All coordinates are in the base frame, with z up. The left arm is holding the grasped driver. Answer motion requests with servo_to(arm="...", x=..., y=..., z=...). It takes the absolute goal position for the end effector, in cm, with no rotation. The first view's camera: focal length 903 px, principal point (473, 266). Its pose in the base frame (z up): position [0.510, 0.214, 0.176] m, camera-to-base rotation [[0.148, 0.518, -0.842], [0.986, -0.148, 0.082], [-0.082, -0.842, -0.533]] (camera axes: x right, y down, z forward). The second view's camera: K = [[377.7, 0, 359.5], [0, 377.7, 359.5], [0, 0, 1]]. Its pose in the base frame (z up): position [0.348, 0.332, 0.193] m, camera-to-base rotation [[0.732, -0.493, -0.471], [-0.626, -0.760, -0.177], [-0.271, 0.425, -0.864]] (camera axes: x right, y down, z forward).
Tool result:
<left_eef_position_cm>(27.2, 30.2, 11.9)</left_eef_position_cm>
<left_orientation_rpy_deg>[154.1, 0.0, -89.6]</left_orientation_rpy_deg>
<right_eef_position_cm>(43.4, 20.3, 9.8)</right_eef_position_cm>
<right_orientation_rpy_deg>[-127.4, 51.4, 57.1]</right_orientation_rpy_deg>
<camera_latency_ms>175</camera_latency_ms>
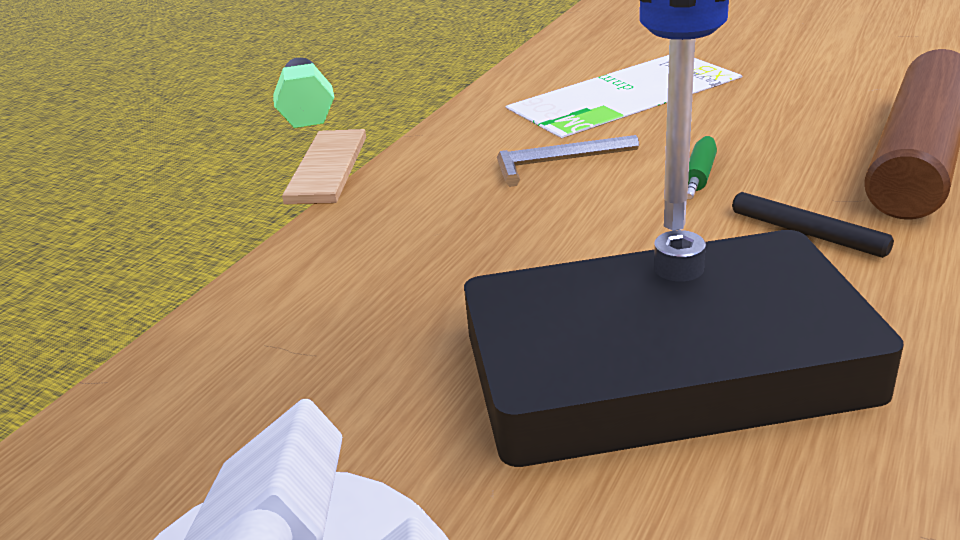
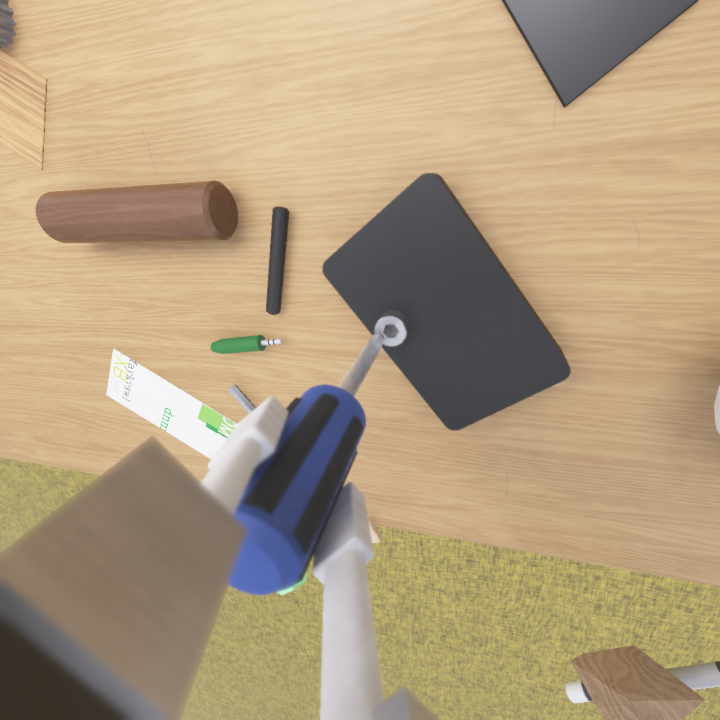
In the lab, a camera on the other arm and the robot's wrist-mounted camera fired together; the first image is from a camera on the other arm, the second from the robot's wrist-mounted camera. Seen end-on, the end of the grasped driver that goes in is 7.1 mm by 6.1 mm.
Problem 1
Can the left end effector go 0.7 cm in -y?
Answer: servo_to(arm="left", x=27.2, y=29.5, z=11.9)

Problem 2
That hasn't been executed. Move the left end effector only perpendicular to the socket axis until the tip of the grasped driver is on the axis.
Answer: servo_to(arm="left", x=27.9, y=30.1, z=11.9)
